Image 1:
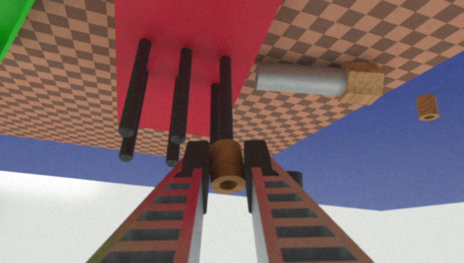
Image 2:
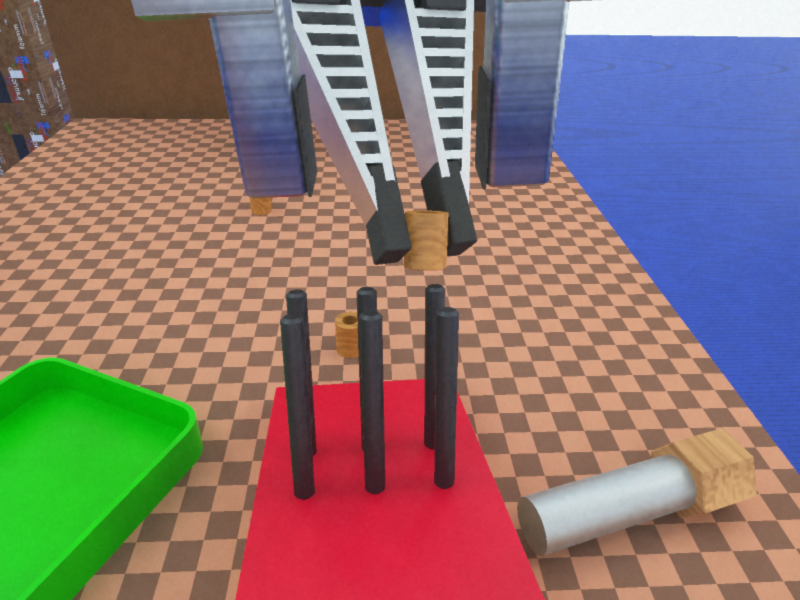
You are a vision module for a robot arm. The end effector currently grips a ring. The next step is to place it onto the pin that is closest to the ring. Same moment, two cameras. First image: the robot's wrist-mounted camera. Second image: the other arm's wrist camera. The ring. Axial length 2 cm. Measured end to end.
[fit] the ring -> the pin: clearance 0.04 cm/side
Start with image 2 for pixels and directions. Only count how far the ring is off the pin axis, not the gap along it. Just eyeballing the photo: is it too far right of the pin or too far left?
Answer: It's too far left.
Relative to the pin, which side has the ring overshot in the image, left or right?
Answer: Left
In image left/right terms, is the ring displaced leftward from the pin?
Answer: Yes
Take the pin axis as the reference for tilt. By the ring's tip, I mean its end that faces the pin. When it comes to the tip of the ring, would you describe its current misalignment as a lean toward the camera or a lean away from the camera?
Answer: Toward
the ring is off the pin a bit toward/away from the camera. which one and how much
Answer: away, 6.6 mm
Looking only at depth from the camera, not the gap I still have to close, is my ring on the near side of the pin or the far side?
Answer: It's on the far side.
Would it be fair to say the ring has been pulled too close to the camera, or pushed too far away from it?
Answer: pushed
